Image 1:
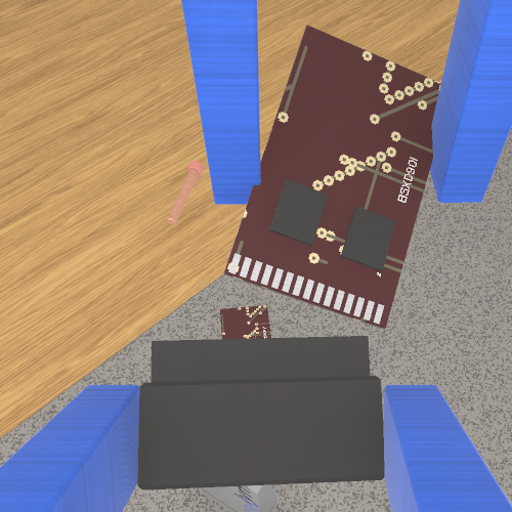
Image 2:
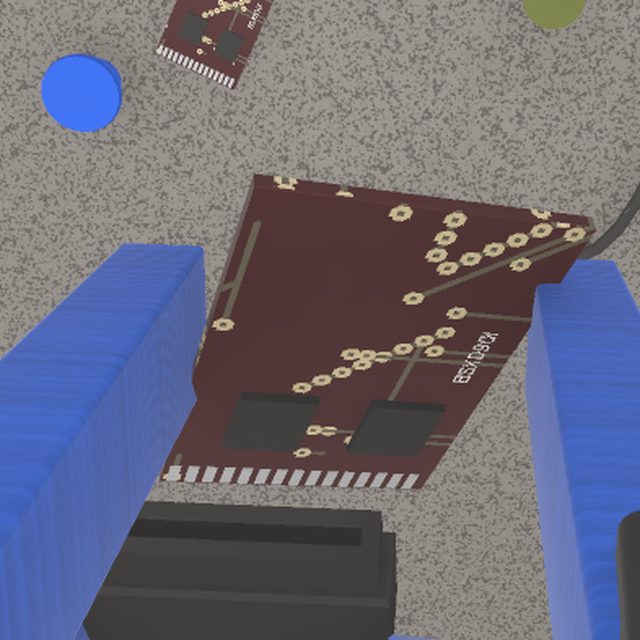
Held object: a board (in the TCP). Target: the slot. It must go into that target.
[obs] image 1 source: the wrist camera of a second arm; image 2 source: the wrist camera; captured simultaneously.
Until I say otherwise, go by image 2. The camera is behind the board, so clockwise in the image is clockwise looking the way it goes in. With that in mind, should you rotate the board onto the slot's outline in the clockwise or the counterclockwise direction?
Rotate it in the clockwise direction.

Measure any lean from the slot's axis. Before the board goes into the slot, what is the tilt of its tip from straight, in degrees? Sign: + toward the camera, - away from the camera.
-8°

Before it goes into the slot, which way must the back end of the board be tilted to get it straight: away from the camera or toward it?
The back end must be tilted 8° away from the camera.

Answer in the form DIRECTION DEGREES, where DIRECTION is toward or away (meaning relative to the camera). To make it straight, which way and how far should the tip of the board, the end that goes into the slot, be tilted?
toward 8

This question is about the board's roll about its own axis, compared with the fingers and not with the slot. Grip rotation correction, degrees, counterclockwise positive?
-10°

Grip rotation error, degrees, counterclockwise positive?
+10°

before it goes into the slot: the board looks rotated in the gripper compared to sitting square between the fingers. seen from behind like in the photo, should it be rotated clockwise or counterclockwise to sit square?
clockwise

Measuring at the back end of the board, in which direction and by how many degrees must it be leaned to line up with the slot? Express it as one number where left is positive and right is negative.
+17°

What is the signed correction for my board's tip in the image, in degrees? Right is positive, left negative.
17°

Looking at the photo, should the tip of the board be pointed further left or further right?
It should be pointed further right.

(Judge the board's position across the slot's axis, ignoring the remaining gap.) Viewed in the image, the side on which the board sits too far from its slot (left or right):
Right

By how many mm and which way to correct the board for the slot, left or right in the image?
8.6 mm left

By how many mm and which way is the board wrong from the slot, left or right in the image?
8.6 mm right
